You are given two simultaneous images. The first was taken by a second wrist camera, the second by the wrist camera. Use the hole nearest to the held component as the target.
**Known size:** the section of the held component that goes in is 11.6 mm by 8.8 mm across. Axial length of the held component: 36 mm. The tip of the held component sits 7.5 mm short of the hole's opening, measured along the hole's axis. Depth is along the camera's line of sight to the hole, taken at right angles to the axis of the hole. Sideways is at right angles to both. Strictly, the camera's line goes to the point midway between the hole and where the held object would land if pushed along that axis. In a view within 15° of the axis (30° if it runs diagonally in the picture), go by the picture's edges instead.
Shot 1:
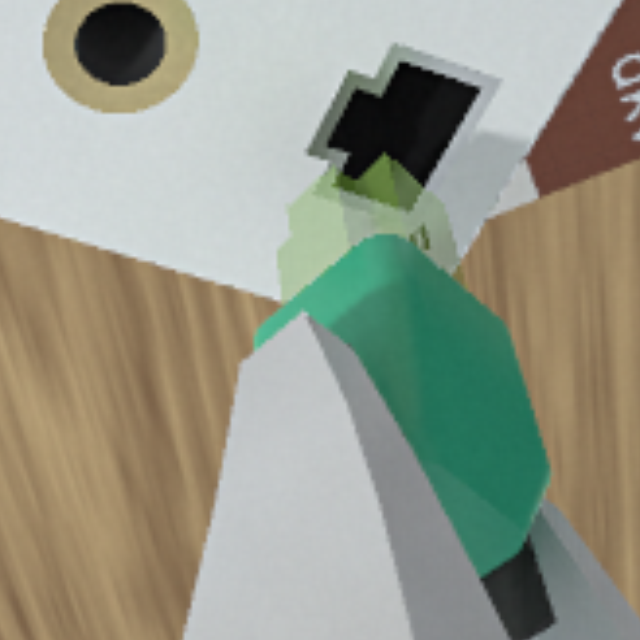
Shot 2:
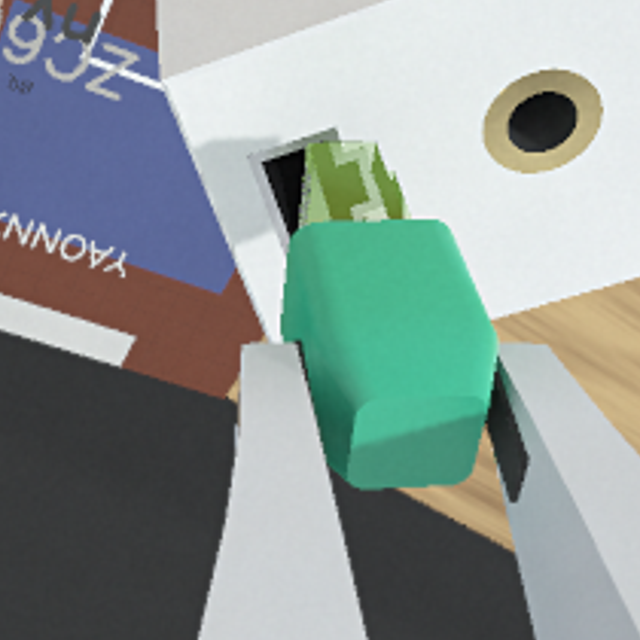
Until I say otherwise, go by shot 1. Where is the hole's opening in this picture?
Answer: (405, 138)

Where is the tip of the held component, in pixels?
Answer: (358, 225)

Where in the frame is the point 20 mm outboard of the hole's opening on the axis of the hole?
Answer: (450, 282)

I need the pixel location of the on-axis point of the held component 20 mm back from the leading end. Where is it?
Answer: (388, 380)

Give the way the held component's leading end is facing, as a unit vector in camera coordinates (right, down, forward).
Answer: [0.04, -0.62, 0.78]

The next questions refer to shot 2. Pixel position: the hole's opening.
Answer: (310, 197)

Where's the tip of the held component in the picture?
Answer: (334, 192)

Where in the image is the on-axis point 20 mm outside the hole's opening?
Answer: (334, 312)

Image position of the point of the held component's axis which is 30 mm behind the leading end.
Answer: (398, 390)

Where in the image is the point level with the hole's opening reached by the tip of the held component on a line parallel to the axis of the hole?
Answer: (325, 152)

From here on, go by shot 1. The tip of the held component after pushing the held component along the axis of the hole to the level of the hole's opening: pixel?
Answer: (346, 175)

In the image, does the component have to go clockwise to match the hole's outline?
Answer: No.

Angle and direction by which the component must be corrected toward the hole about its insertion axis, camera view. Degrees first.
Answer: 22° counterclockwise

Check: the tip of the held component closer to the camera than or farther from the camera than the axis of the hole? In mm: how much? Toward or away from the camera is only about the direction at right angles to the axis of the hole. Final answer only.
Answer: Farther, 1.7 mm

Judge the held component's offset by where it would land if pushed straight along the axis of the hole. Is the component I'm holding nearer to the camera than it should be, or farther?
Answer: It's farther than it should be.

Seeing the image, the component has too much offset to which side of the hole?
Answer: The left
